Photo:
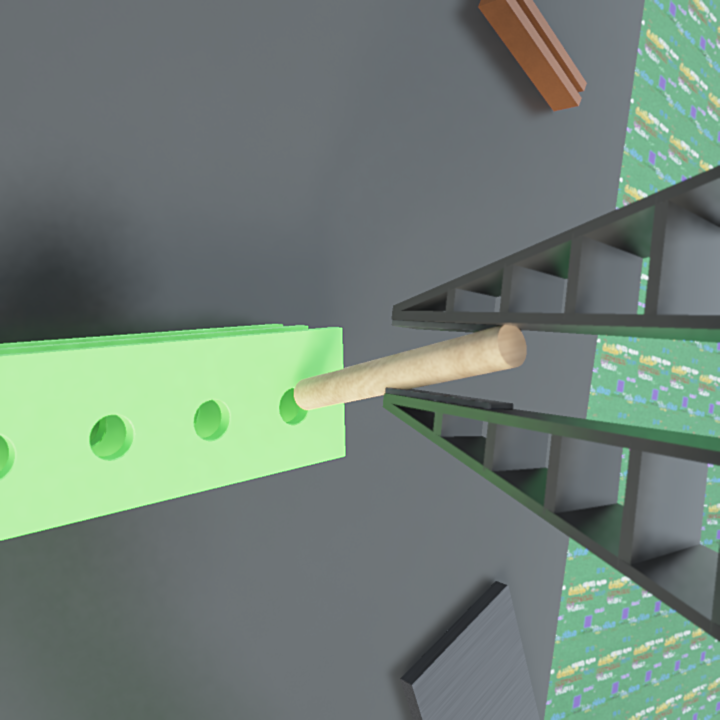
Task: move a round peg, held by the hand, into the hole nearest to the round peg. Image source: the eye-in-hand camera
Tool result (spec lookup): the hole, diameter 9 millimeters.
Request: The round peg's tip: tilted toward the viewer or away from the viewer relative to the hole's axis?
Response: away
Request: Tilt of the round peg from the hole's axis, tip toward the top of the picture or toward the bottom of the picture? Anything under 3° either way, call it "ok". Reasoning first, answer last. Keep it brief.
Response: Tip at (307, 394)
50 mm back along its center line: (459, 358)
If it were straight, that would be at (472, 423)
The difference has a component of 60.6 px toward the top of the picture
At about 5.4 px/mm, that's 60.6 / 5.4 = 11.2 mm
Its rear end leans asin(11.2 / 50) = 13° that way, so its tip points toward the bottom of the picture
Answer: down
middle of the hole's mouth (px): (294, 405)
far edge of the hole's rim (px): (309, 408)
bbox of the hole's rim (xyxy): [279, 387, 309, 424]
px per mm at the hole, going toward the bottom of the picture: 4.2
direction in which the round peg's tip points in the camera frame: [-0.62, 0.17, 0.77]
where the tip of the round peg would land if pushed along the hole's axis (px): (299, 392)
